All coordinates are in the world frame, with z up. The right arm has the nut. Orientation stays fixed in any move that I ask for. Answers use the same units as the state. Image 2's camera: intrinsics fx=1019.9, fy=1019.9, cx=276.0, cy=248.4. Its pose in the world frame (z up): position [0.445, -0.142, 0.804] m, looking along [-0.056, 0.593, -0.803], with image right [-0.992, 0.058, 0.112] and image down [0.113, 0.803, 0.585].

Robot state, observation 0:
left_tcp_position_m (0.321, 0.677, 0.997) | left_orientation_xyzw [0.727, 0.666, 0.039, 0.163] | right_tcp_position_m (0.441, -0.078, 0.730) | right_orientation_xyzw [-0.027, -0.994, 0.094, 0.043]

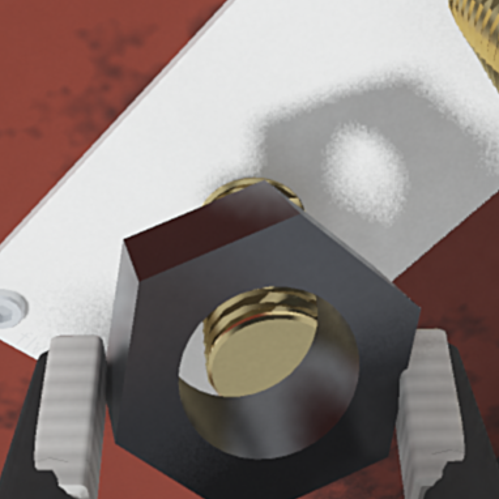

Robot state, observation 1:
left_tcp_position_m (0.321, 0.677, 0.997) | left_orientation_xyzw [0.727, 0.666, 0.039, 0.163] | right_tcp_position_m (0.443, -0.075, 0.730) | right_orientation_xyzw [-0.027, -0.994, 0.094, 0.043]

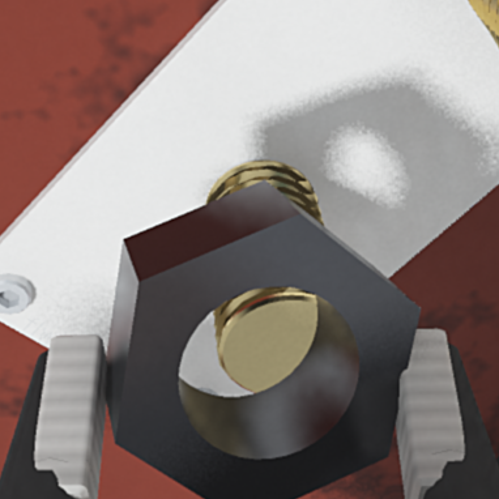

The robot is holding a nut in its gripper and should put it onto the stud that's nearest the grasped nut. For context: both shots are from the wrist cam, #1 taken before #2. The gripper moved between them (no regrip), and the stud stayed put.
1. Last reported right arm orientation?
[-0.027, -0.994, 0.094, 0.043]

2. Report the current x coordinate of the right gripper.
0.443

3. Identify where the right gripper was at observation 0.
(0.441, -0.078, 0.730)
